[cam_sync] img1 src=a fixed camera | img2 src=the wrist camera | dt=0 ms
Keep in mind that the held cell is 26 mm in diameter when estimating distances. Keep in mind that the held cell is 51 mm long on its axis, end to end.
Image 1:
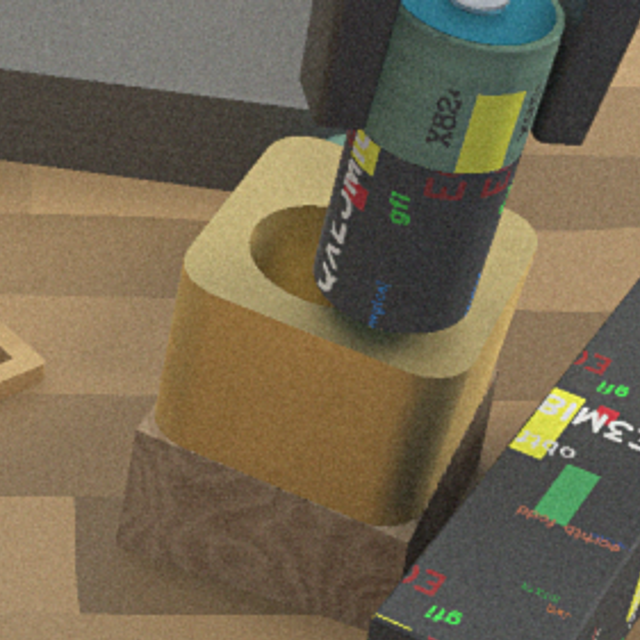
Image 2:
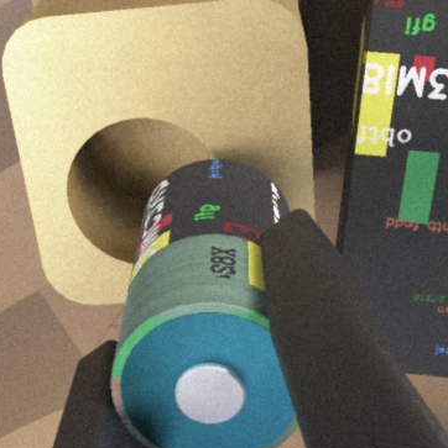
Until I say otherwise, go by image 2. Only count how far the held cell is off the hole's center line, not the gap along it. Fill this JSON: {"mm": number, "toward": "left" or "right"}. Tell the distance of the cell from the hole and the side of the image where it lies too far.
{"mm": 13.0, "toward": "right"}
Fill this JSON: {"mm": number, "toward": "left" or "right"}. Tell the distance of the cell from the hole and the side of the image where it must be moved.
{"mm": 13.0, "toward": "left"}
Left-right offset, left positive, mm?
-13.0 mm
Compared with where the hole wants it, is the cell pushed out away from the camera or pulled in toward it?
Pushed out
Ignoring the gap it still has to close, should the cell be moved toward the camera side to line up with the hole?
Yes
